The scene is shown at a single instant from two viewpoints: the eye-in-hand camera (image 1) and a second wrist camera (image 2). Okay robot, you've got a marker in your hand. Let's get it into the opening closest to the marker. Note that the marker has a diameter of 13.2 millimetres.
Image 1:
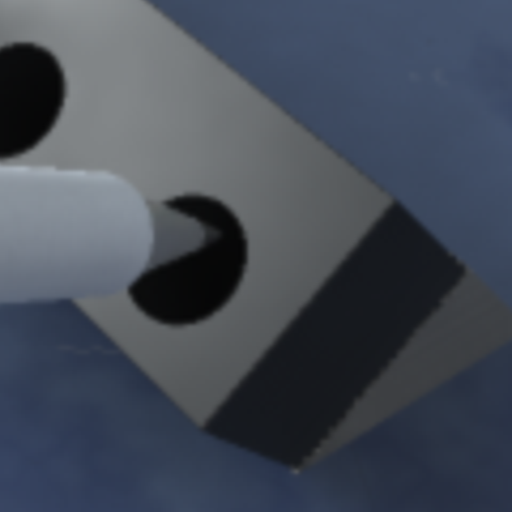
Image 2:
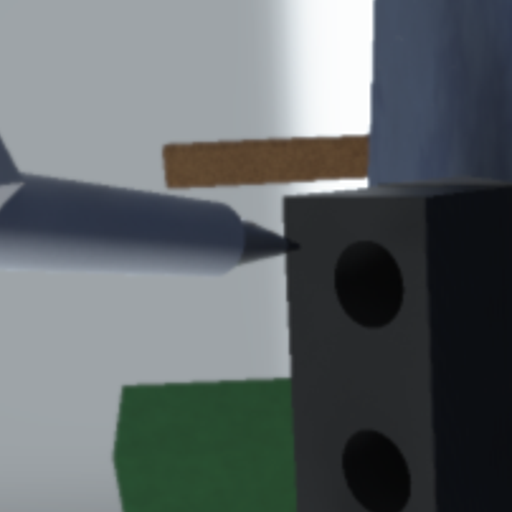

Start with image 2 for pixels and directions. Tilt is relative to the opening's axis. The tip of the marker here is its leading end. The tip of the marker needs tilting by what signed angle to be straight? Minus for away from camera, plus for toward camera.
+15°
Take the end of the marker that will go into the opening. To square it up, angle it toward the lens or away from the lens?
Toward the lens
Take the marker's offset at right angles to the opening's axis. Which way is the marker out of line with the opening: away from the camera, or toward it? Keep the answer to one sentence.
It is out of line away from the camera.
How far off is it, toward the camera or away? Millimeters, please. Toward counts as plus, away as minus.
-4.2 mm
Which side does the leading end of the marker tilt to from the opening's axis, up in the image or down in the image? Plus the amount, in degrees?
down, 7 degrees
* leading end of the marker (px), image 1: [215, 234]
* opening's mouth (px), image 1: [184, 259]
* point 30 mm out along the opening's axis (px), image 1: [77, 191]
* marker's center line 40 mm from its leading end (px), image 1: [44, 234]
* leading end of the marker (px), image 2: [297, 247]
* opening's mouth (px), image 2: [367, 284]
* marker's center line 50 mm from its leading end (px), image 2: [135, 232]
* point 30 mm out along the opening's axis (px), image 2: [264, 306]
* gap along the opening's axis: 14.0 mm
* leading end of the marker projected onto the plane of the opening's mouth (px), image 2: [343, 239]
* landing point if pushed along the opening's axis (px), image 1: [258, 264]
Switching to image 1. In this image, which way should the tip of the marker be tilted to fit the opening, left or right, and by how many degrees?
Left, 3 degrees
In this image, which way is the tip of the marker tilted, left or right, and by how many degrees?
Right, 3 degrees
